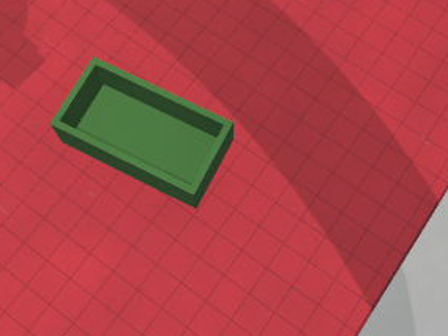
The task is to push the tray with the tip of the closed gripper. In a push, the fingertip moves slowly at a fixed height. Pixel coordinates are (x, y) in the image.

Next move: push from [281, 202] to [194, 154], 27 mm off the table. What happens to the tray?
It slides along with almost no turn.
